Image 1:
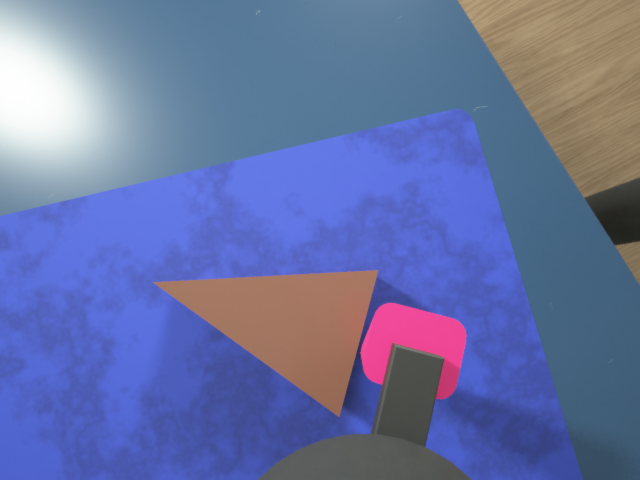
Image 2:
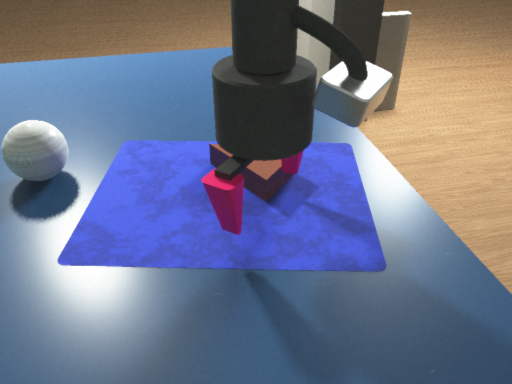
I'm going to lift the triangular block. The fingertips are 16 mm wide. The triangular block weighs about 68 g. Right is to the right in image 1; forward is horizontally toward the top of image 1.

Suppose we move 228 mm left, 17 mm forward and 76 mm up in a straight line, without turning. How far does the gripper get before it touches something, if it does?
About 3 mm
